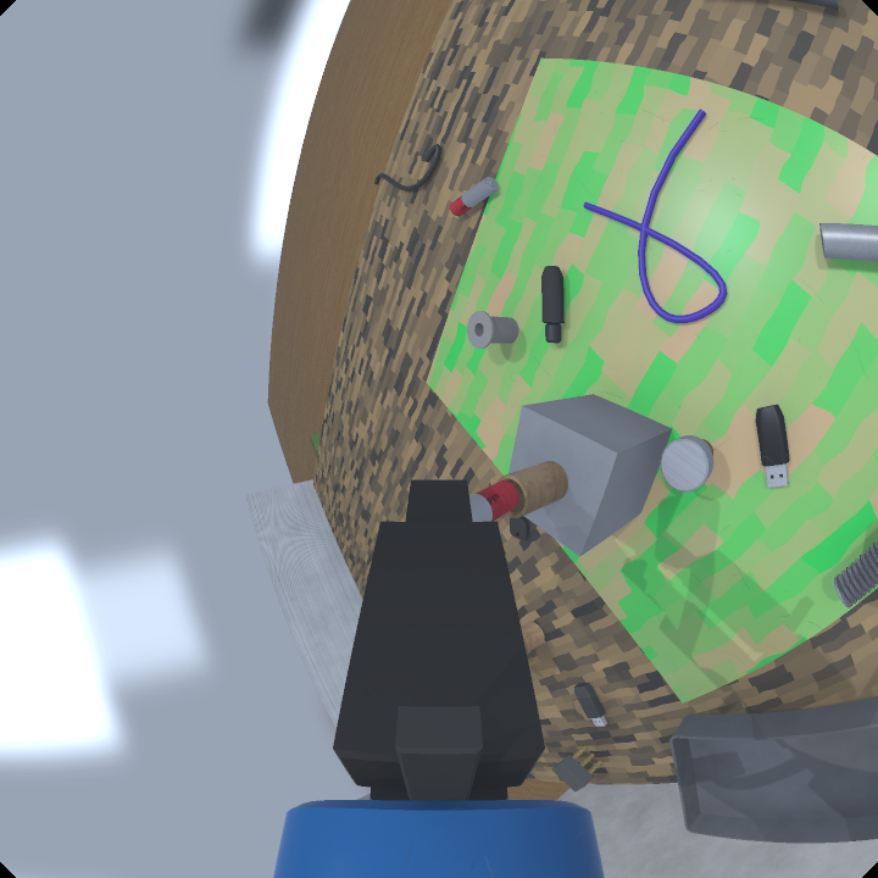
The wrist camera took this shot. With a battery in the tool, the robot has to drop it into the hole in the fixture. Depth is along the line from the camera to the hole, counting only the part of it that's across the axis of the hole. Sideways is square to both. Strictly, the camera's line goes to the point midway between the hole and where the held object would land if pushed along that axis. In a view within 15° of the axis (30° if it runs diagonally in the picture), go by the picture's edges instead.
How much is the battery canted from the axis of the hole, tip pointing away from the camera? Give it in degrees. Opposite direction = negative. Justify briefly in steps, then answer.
Tip at [507, 494]
20 mm back along its center line: [477, 511]
If it were straight, that would be at [473, 506]
The difference has a component of 1.4 px closer to the camera
At about 1.39 px/mm, that's 1.4 / 1.39 = 1.0 mm
Its tail end leans asin(1.0 / 20) = 3° that way, so its tip points farther from the camera
Answer: +3
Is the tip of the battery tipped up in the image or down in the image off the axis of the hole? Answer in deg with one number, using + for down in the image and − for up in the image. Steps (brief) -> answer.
Tip at [507, 494]
20 mm back along its center line: [477, 511]
If it were straight, that would be at [473, 506]
The difference has a component of 5.1 px down in the image
At about 2.34 px/mm, that's 5.1 / 2.34 = 2.2 mm
Its tail end leans asin(2.2 / 20) = 6° that way, so its tip points up in the image
Answer: -6
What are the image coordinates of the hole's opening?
[511, 496]
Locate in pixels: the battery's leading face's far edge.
[497, 498]
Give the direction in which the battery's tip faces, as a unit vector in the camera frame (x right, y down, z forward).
[0.75, -0.25, 0.62]
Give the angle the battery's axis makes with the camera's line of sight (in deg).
46°
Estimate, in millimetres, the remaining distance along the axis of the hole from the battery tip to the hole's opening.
1.8 mm
